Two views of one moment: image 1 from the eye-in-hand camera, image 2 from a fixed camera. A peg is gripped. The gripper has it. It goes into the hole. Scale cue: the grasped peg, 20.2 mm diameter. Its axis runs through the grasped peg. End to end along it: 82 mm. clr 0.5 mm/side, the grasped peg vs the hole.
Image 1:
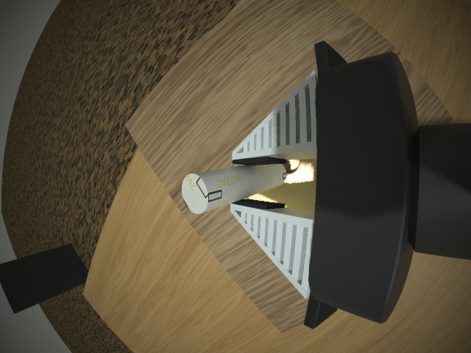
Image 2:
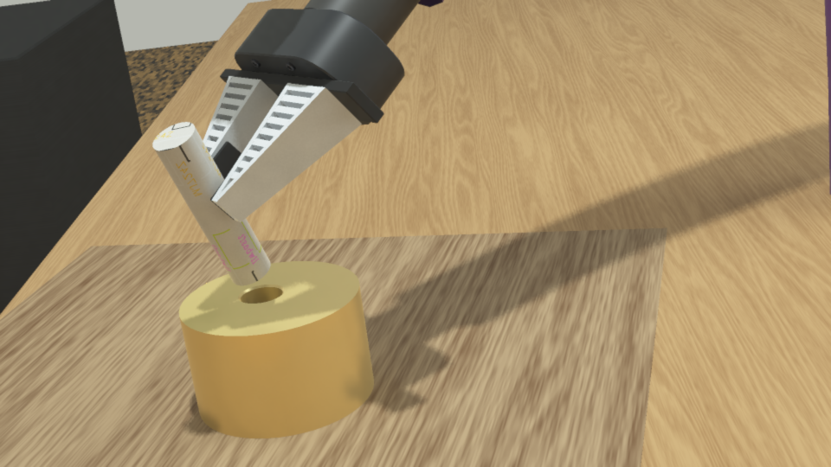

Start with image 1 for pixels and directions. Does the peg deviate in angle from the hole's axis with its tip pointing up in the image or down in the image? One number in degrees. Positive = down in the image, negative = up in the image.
-6
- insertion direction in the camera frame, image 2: [0.12, 0.93, 0.34]
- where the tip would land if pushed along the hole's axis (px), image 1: (277, 173)
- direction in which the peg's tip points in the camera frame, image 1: [0.63, -0.16, 0.76]
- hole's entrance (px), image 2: (261, 293)
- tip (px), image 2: (251, 270)
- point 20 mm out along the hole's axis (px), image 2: (254, 256)
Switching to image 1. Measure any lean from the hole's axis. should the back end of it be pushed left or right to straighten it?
right
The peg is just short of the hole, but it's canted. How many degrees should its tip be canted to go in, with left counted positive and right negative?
+21°
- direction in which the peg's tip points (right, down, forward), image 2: [0.34, 0.74, 0.59]
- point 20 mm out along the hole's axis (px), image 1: (285, 160)
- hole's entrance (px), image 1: (286, 161)
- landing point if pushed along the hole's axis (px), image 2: (257, 304)
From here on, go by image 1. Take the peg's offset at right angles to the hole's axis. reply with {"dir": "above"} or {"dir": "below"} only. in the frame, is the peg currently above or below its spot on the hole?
{"dir": "below"}
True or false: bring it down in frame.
False
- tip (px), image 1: (275, 173)
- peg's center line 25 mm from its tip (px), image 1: (257, 178)
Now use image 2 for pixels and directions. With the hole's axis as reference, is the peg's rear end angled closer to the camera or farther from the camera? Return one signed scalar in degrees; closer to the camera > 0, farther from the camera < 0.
15
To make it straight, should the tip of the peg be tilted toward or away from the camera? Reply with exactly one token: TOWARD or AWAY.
TOWARD
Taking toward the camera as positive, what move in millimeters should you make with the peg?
-13 mm
